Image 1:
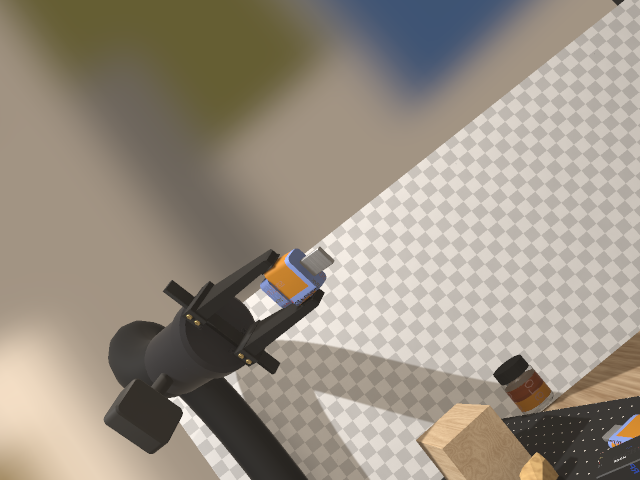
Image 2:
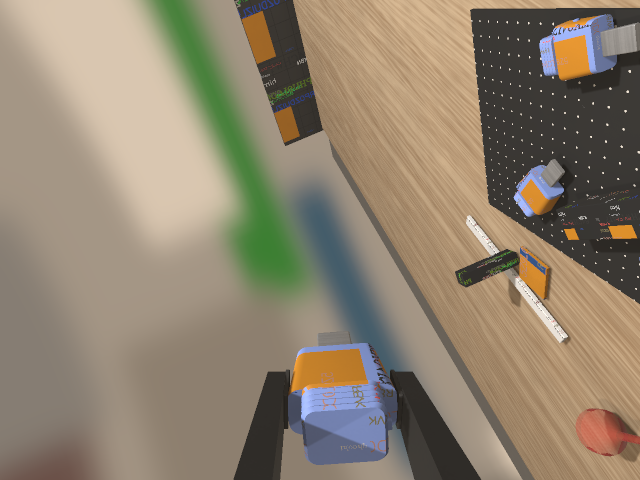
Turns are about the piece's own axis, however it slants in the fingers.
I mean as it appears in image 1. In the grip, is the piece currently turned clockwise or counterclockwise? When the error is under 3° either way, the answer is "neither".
clockwise
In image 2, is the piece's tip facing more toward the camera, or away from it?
away
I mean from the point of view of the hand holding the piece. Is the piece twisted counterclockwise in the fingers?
yes
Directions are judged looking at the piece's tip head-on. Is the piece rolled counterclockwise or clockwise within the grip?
clockwise
